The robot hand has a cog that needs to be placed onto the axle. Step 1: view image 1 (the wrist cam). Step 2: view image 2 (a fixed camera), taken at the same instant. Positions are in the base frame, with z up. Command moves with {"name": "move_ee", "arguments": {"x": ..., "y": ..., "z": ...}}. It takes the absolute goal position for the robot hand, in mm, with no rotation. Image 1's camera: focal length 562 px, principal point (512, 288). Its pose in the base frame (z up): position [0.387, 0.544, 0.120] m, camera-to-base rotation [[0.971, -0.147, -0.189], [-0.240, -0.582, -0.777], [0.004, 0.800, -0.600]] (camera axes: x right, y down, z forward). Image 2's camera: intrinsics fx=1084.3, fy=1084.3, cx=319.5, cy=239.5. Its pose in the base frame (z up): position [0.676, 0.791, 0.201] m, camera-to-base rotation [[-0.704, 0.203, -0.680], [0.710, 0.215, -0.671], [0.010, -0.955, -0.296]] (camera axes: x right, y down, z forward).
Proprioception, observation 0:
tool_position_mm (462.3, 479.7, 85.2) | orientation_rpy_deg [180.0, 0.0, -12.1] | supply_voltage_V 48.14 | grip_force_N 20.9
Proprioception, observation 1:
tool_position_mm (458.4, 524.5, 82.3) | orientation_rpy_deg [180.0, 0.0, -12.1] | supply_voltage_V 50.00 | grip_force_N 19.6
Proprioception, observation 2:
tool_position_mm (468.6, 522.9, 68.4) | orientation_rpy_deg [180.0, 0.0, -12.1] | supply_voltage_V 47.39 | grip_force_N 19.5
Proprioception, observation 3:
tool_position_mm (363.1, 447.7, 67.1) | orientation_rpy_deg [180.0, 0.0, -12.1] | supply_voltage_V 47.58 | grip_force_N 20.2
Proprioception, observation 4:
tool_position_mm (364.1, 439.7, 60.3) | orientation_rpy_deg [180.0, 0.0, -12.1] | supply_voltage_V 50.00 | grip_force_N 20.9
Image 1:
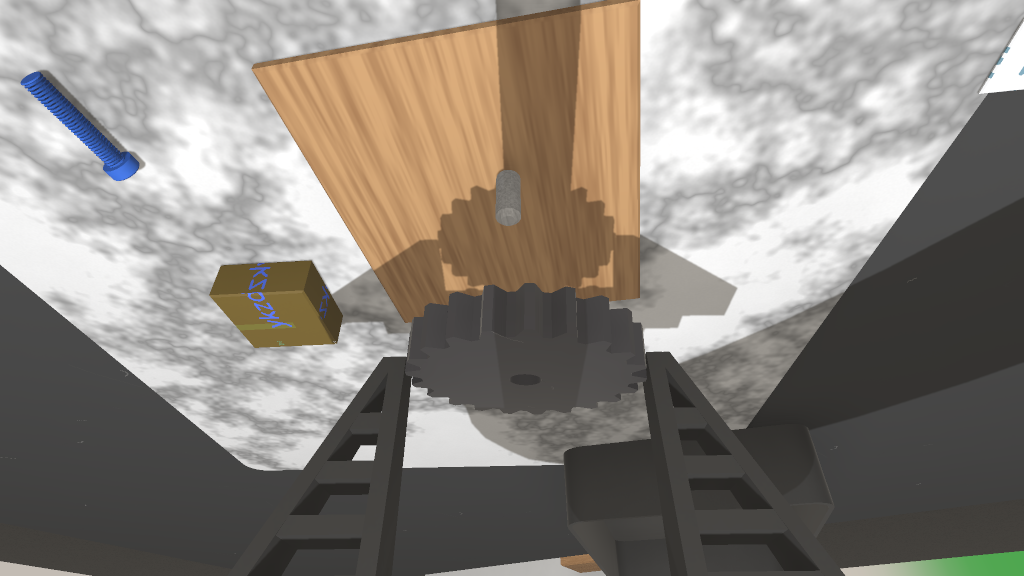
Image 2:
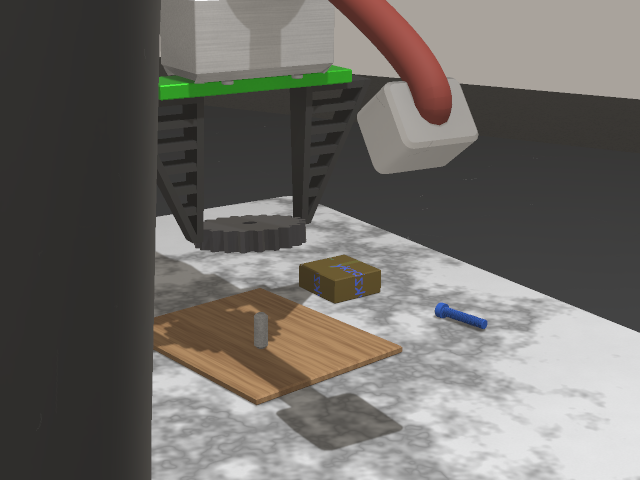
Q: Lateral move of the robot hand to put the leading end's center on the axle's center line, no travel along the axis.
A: {"name": "move_ee", "arguments": {"x": 360.8, "y": 442.7, "z": 60.3}}
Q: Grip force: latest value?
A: 20.9 N
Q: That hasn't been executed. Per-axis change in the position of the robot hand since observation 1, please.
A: (-94.3, -84.8, -22.0)
